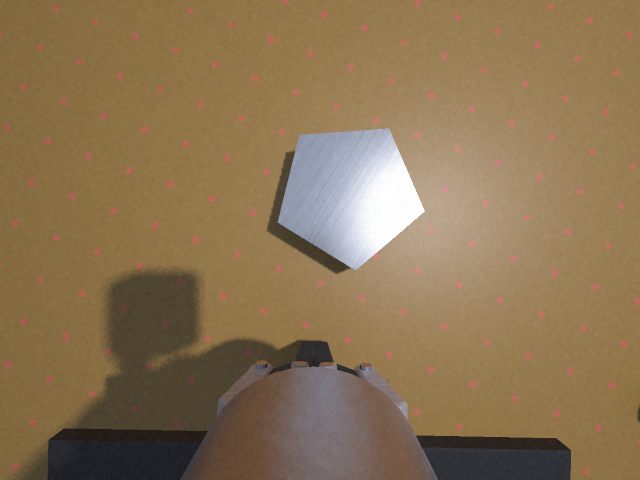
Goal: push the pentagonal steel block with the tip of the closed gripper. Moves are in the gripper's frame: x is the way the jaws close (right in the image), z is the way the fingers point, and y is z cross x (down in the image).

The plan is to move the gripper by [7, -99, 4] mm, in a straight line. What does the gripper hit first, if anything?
The pentagonal steel block
